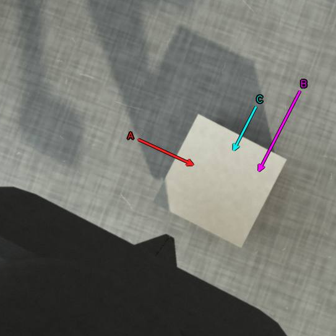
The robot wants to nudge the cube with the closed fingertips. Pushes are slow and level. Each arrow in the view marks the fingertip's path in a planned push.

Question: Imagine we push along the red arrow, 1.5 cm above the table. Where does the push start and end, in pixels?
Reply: From (138, 139) to (192, 164)

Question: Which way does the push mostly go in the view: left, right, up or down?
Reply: right

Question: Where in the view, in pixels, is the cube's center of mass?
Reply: (220, 178)

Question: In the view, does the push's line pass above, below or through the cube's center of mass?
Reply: Through it

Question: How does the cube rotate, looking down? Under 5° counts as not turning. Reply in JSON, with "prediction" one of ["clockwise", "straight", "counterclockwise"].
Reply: {"prediction": "straight"}
